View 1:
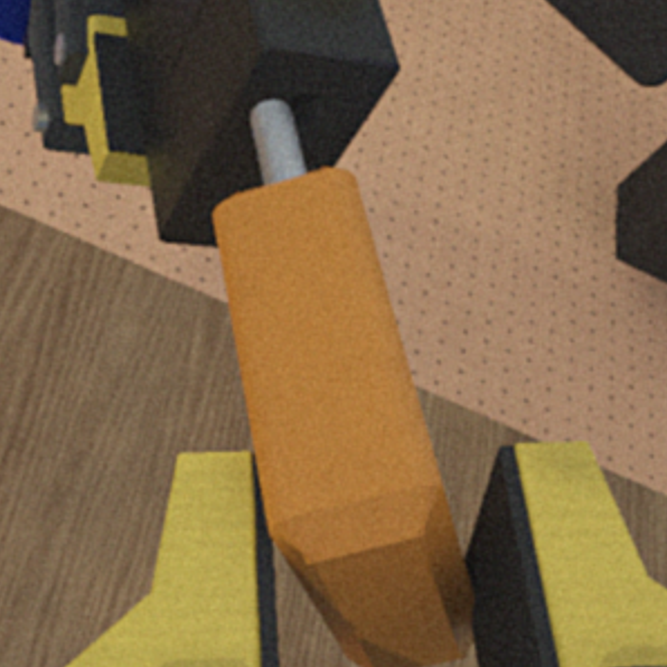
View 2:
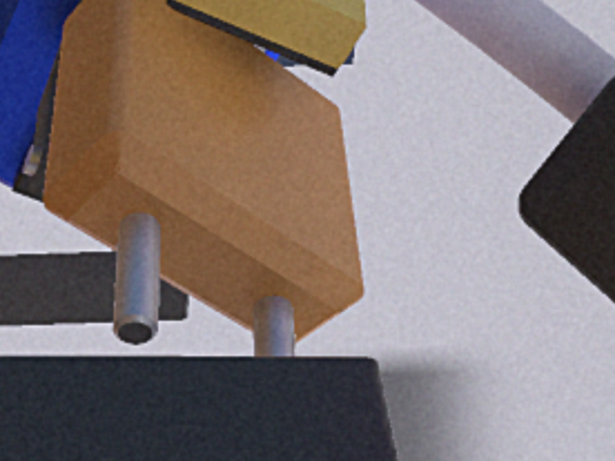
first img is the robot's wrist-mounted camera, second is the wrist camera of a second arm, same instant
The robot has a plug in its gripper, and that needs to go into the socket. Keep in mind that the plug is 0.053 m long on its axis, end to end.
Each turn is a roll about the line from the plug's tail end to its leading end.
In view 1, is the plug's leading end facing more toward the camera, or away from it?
Away

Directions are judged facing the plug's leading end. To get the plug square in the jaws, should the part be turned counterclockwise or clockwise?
Counterclockwise

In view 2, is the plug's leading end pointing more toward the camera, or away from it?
Toward

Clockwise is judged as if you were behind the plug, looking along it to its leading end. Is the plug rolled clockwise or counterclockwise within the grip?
Counterclockwise
